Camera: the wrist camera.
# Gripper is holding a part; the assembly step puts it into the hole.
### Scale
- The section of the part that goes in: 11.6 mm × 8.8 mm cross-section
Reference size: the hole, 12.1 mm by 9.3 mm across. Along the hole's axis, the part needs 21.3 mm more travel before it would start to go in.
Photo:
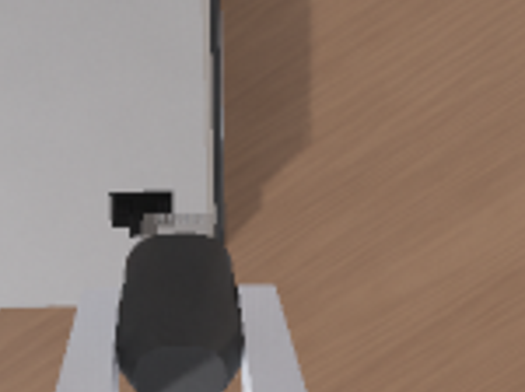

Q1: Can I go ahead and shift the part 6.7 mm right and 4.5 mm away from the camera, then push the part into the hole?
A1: Not yet. That move goes the wrong way. Tilt the part's rear end 2 deg towards the camera, pivoting on its tip. Shift the part 6.7 mm left and 4.5 mm away from the camera. Then push it straight in.

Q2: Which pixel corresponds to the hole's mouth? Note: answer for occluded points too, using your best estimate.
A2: (141, 209)

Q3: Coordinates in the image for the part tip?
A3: (178, 230)

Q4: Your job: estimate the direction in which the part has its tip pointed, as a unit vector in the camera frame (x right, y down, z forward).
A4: [-0.02, -0.44, 0.90]

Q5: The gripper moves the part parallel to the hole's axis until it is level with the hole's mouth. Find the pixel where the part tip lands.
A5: (178, 188)

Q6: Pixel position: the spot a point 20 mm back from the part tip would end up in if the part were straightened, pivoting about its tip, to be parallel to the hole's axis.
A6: (179, 281)
